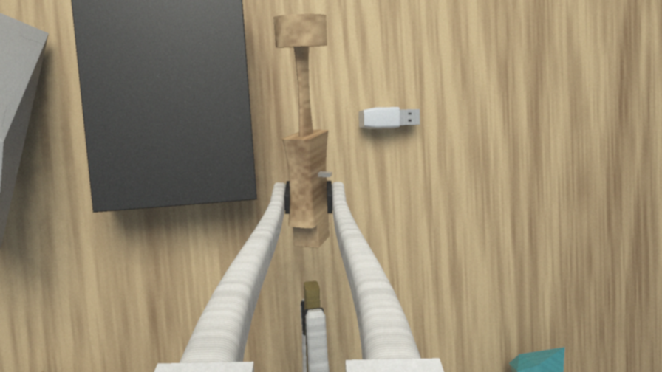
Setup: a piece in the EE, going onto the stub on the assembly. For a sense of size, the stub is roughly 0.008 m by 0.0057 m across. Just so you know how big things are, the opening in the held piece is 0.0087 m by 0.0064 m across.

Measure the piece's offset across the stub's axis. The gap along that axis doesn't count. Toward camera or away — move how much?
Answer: 3.6 mm away from the camera.
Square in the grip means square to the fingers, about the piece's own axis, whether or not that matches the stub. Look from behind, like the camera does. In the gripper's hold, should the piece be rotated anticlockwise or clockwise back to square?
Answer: It should be rotated anticlockwise by 21 degrees.
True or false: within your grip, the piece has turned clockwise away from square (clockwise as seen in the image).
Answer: True
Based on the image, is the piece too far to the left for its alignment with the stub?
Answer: No
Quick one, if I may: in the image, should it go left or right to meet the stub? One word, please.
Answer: left
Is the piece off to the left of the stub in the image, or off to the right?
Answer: It's off to the right.
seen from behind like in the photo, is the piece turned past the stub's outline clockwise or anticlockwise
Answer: clockwise
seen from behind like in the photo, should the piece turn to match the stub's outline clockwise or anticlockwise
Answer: anticlockwise
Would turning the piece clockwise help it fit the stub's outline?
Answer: No.
